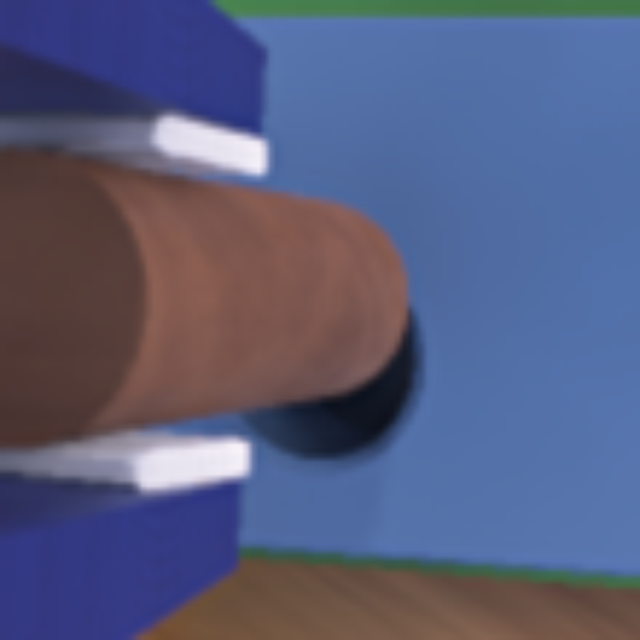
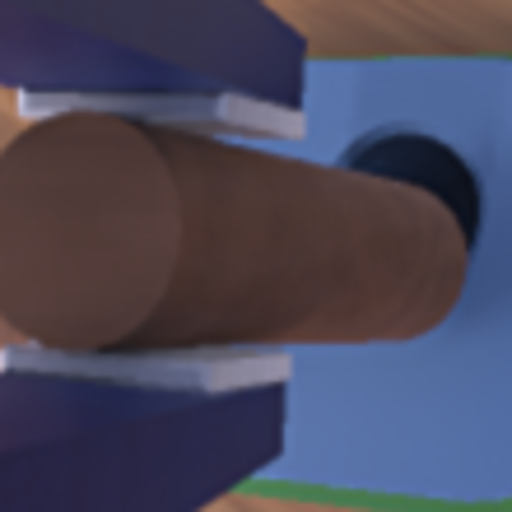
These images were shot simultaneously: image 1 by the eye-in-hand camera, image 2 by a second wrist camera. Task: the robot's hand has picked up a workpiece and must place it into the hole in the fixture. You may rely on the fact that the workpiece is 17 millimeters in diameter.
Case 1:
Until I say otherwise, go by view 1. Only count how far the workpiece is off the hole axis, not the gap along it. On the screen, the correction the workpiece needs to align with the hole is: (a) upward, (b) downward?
(b) downward

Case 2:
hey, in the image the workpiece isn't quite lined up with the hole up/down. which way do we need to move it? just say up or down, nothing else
down

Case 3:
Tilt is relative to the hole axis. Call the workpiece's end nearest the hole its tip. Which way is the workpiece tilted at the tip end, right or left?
Right

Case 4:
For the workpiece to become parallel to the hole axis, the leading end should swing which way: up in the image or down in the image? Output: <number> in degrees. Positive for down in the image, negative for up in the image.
-1

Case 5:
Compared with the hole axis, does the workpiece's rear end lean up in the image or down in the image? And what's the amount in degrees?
up, 1°

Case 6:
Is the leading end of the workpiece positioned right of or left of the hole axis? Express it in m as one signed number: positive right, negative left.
0.000
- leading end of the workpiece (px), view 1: (312, 298)
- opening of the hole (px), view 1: (315, 363)
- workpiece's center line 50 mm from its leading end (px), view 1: (89, 298)
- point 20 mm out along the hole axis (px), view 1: (256, 375)
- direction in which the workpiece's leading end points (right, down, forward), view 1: [0.31, 0.00, 0.95]
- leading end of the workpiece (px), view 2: (390, 262)
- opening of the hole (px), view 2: (400, 210)
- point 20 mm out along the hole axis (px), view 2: (318, 193)
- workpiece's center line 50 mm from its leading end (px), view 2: (159, 238)
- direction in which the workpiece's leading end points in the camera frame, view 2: [0.42, 0.05, 0.90]
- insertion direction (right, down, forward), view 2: [0.46, 0.07, 0.88]
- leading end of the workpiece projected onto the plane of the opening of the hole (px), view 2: (398, 263)
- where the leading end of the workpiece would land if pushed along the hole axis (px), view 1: (317, 297)

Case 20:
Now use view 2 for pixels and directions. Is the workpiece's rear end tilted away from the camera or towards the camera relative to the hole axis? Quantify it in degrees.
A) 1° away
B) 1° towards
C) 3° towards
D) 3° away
C

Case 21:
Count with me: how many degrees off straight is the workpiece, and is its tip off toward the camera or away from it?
3 degrees, away from the camera.
